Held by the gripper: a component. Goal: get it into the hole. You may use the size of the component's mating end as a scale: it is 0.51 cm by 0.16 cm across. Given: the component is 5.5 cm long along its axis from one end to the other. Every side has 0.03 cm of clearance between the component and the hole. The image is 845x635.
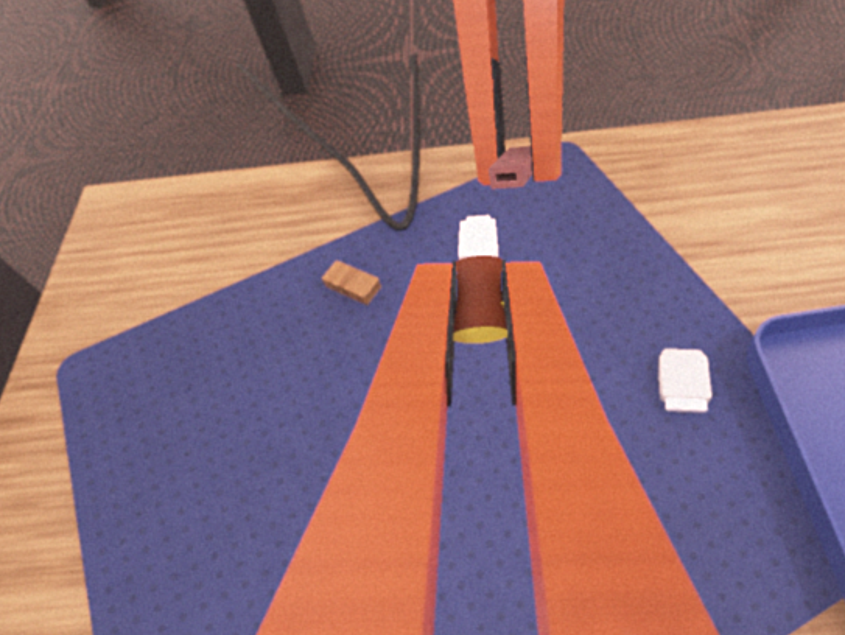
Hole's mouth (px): (505, 177)
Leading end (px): (478, 219)
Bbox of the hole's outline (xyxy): [495, 172, 516, 182]
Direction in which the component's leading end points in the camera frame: [-0.02, -0.44, 0.90]
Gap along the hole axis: 30 mm
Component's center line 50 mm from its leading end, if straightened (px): (393, 321)
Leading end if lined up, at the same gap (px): (474, 213)
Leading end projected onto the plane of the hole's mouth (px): (508, 182)
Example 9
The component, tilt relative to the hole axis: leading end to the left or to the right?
Left
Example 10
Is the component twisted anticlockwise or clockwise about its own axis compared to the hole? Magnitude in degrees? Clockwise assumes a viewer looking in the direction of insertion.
Clockwise, 4 degrees
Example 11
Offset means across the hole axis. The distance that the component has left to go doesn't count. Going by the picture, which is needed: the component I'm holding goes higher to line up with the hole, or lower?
higher
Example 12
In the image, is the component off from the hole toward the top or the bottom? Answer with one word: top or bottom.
bottom
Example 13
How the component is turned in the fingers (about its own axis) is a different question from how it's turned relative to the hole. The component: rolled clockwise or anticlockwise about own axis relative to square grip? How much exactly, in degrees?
Anticlockwise, 4 degrees
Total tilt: 16 degrees
